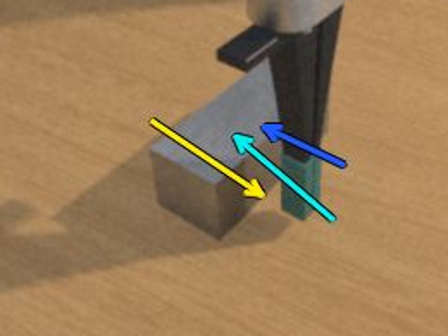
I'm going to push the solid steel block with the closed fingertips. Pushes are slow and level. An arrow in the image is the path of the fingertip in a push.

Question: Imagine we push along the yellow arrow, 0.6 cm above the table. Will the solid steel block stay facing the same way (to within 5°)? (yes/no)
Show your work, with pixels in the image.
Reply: The push goes from [152, 121] to [261, 194].
In the image, it goes mostly right.
The center of mass is at [247, 139]. Projected to the push's height, it's at [248, 158].
The push's line passes below the center of mass.
Pushing right, below the center of mass, turns it counterclockwise.
Answer: no
